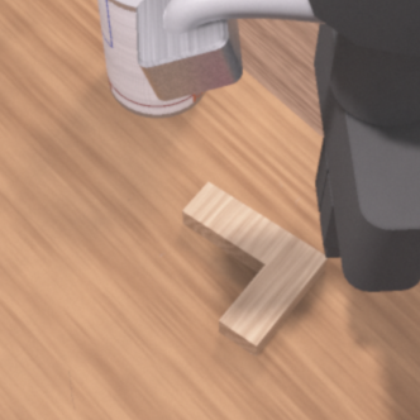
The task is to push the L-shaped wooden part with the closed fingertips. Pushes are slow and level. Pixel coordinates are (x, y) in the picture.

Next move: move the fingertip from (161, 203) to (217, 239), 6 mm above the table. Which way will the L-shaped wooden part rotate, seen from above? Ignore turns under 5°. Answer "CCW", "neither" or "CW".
neither
